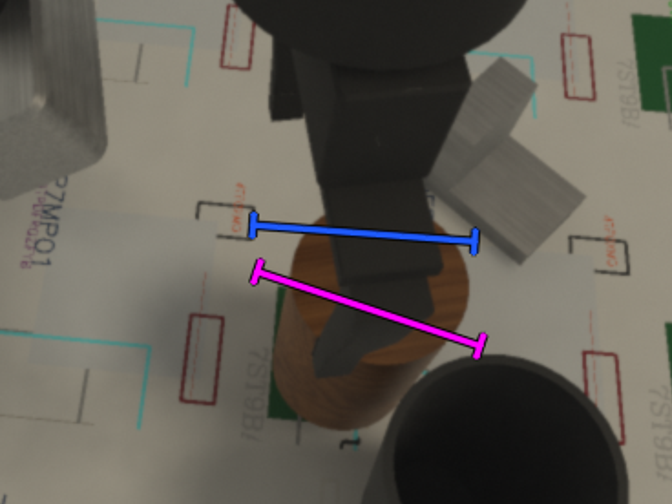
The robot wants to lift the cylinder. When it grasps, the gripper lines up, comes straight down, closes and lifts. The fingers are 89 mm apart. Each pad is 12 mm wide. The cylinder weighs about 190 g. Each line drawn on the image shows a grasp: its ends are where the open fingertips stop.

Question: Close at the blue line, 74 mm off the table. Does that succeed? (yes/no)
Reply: no
